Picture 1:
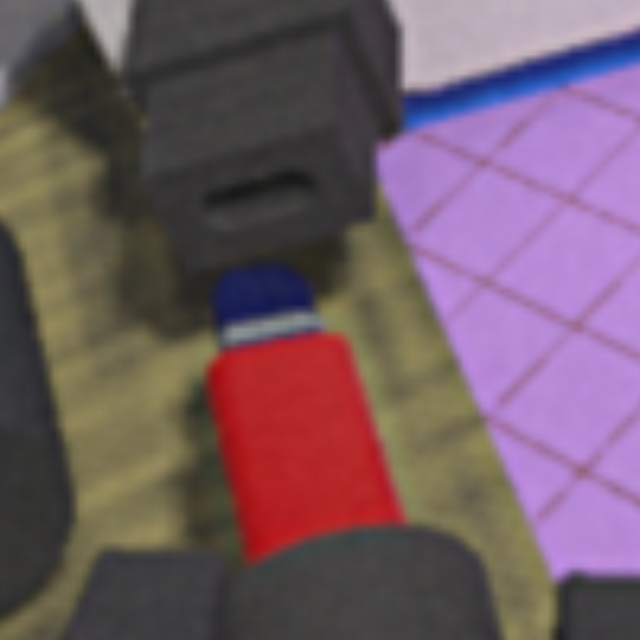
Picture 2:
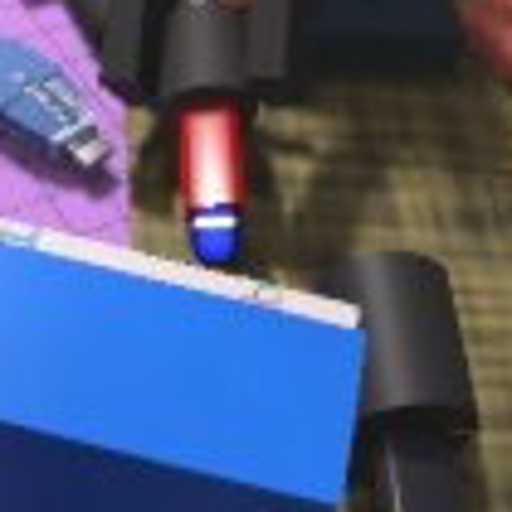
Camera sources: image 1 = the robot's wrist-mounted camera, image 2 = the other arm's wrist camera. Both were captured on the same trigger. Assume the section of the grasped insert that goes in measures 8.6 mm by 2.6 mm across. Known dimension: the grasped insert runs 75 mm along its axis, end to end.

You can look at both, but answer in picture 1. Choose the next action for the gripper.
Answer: Tilt the grasped insert's tail end 11 degrees left and 6 degrees farther from the camera, pivoting on its tip. Turn it 17 degrees counterclockwise, as seen from its tail end. Then push it straight in.

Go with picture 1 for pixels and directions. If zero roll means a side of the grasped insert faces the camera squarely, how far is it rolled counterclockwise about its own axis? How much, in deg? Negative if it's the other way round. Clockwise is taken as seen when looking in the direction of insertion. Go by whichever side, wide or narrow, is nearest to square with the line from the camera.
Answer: -8
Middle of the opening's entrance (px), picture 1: (259, 199)
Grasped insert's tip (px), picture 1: (253, 275)
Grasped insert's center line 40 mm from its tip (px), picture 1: (350, 631)
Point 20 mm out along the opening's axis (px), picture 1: (250, 367)
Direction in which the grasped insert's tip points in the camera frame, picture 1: [-0.26, -0.42, 0.87]
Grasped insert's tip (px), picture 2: (217, 263)
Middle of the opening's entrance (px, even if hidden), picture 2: (206, 302)
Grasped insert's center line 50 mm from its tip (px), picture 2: (205, 70)
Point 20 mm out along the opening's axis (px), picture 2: (226, 217)
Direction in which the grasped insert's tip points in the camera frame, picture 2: [-0.06, 0.84, -0.54]
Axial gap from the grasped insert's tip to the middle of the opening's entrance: 9.1 mm
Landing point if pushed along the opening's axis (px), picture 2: (208, 303)
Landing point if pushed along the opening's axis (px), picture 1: (258, 201)
